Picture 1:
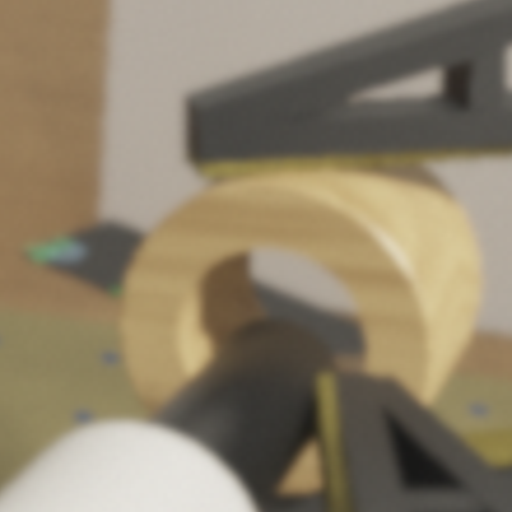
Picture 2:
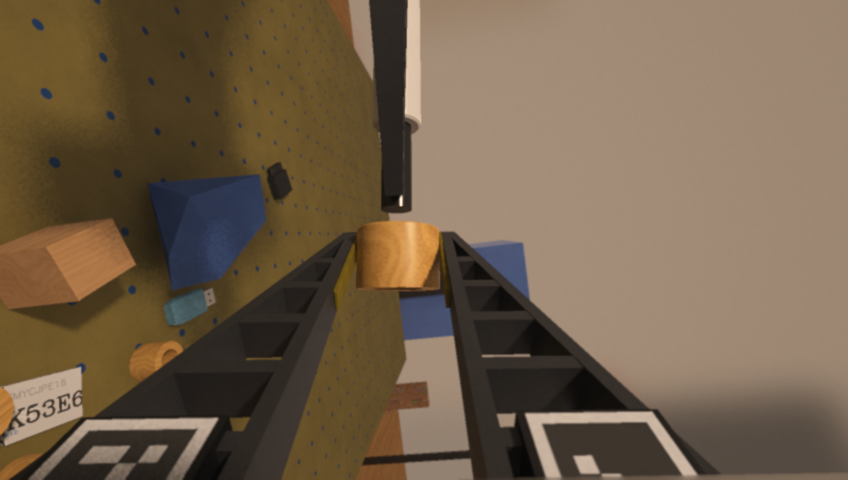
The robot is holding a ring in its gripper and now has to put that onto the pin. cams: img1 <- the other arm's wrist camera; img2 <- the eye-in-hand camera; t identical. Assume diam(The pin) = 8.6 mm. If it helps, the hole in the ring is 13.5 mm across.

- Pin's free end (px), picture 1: (277, 380)
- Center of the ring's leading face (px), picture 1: (271, 343)
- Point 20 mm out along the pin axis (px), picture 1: (355, 287)
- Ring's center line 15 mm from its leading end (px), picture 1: (330, 278)
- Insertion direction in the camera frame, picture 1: [-0.31, 0.34, -0.89]
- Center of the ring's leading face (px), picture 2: (398, 229)
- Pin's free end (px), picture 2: (396, 209)
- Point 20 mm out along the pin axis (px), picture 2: (396, 282)
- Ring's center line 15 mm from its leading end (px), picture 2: (398, 284)
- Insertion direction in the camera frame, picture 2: [-0.01, -0.98, 0.18]
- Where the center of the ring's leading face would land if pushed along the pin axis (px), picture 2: (398, 211)
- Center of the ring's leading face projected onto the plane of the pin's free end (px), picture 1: (247, 370)
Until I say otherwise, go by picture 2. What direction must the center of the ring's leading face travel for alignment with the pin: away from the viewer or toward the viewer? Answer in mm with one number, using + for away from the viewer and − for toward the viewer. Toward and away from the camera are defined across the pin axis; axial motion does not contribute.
-2.0
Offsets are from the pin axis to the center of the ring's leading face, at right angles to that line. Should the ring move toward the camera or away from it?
toward
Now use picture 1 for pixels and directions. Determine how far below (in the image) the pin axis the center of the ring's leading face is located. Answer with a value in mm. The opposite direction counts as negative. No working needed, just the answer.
-0.5
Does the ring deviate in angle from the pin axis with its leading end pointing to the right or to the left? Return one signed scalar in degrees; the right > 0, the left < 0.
0
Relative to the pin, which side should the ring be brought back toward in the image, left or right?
Right
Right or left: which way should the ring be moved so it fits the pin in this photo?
right
